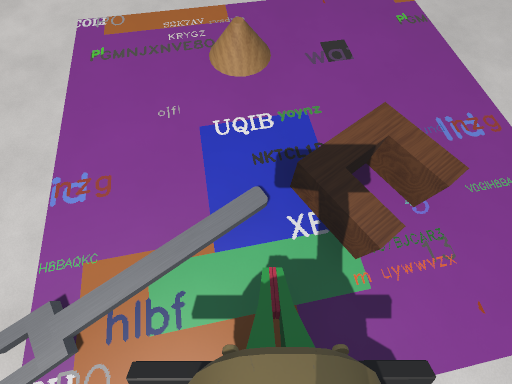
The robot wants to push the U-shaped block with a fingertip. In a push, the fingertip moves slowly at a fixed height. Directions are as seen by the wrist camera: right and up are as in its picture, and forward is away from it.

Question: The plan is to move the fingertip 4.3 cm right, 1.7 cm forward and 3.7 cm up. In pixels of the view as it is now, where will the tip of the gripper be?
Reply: [341, 199]

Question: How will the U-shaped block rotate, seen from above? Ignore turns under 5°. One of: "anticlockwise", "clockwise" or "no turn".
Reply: no turn

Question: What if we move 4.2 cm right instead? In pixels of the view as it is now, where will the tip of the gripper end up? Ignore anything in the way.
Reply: [350, 270]
